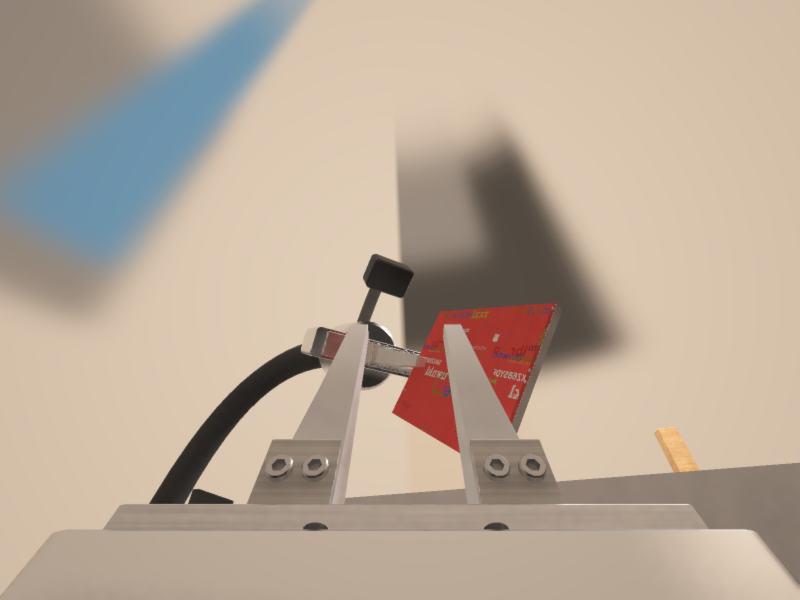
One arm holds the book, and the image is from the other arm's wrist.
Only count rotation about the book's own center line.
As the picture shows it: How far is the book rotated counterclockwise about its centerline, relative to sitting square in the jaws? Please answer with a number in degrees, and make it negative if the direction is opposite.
-14
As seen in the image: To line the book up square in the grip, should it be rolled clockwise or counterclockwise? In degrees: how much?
counterclockwise, 14 deg
